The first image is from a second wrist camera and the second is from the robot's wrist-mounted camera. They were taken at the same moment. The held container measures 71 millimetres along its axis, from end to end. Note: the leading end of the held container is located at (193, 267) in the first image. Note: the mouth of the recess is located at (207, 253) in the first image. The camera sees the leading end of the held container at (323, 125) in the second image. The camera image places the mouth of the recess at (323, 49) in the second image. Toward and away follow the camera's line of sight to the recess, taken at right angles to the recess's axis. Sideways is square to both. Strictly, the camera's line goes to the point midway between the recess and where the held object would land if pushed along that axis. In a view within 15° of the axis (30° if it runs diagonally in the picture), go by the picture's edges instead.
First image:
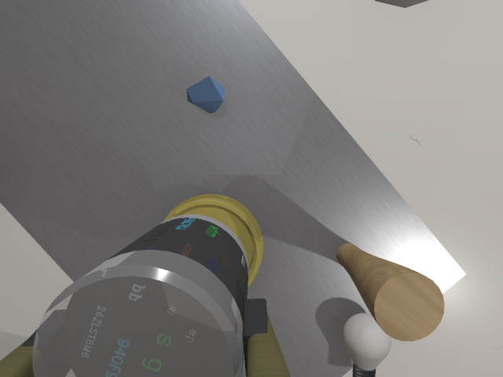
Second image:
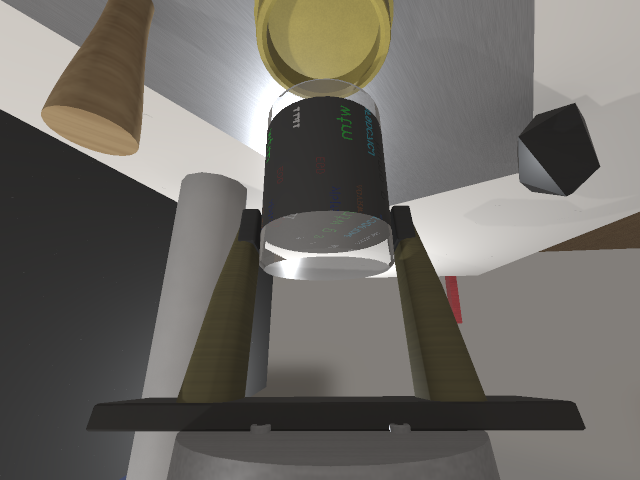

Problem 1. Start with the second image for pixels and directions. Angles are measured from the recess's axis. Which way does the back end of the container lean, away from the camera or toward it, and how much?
Toward the camera, 2 degrees.

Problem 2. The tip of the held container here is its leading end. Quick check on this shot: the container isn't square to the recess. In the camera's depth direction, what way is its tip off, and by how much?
Away from the camera, 2°

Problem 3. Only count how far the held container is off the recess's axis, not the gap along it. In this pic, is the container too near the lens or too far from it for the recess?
Too far
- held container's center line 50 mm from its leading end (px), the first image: (160, 325)
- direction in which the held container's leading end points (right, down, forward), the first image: [0.01, -0.10, 1.00]
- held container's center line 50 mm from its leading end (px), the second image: (325, 222)
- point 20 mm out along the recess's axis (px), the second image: (322, 81)
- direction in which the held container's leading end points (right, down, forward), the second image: [-0.01, -0.95, 0.31]
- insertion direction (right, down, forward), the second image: [0.01, -0.96, 0.27]
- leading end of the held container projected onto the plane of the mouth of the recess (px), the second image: (324, 58)
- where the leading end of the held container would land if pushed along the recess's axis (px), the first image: (205, 245)
